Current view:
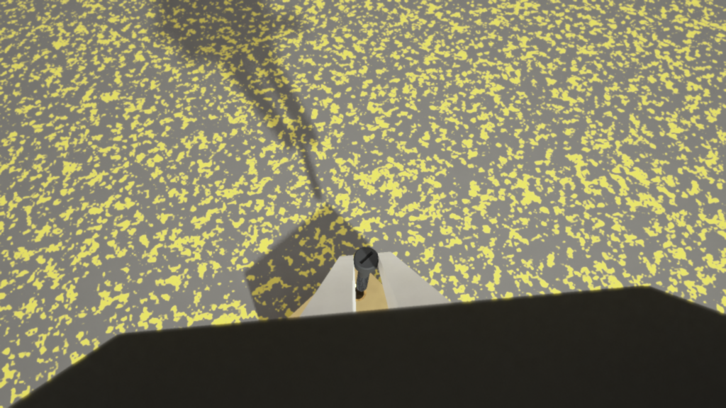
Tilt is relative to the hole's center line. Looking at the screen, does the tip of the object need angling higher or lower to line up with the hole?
Higher
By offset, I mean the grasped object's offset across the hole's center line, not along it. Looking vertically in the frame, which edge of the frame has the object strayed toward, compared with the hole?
The bottom edge
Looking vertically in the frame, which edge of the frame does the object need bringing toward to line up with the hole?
The top edge
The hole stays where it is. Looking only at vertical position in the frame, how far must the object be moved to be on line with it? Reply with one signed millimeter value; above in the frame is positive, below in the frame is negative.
+1.0 mm
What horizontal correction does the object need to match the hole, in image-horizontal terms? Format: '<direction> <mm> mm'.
left 2.5 mm
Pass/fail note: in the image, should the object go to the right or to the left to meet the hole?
To the left
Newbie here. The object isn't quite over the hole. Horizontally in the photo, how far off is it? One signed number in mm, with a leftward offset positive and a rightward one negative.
-2.5 mm
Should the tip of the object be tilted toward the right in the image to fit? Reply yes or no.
yes
